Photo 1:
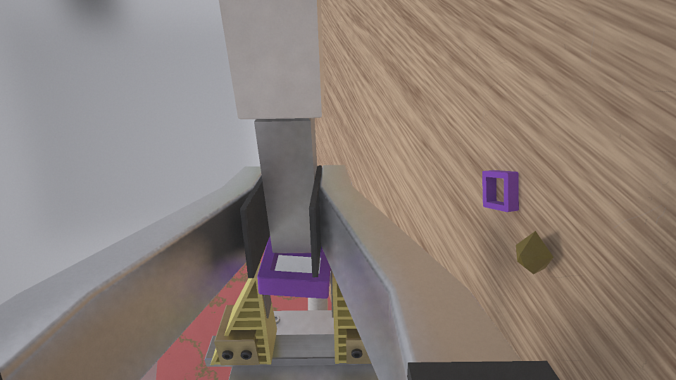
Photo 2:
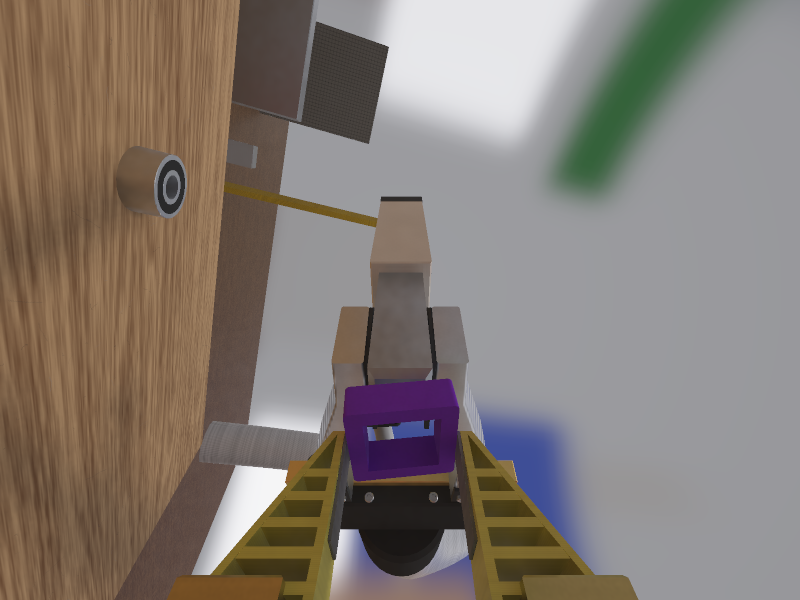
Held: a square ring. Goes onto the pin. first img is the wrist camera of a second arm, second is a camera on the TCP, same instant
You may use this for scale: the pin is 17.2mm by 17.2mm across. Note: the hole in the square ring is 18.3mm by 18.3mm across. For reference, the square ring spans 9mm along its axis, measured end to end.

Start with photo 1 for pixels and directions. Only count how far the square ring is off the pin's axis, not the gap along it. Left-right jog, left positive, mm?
-0.7 mm
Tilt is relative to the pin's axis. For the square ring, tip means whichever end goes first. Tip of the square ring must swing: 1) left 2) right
1
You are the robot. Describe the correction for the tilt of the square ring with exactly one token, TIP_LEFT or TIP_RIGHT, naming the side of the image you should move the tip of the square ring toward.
TIP_LEFT
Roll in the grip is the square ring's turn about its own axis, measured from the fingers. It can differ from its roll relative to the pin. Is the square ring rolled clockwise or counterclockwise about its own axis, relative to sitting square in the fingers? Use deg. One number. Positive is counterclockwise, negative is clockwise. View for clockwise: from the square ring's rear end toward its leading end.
1.6
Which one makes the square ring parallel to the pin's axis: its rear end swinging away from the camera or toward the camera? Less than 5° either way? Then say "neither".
neither
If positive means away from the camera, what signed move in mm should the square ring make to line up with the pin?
+3.6 mm
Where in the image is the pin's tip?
(298, 242)
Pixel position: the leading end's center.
(297, 255)
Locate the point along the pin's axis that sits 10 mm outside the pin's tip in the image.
(299, 261)
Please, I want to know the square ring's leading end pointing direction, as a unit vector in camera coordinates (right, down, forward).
[0.06, -0.85, -0.52]
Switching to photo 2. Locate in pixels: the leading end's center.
(400, 416)
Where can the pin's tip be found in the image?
(400, 396)
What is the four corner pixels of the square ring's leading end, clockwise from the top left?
(344, 386), (452, 377), (447, 442), (355, 451)
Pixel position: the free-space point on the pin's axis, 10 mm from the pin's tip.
(399, 428)
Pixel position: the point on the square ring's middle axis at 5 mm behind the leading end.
(401, 433)
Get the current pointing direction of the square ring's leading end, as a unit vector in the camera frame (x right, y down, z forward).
[-0.08, -0.52, 0.85]
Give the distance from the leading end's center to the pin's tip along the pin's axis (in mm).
3.8 mm
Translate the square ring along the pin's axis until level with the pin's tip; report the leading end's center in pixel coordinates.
(400, 405)
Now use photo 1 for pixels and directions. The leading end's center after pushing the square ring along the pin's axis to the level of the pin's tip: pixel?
(296, 248)
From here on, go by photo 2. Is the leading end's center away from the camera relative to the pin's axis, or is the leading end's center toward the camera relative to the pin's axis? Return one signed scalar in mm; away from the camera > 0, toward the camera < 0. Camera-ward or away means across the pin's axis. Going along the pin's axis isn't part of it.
3.7
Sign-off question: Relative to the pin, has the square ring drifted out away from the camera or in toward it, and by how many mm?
Out away from the camera, 3.7 mm
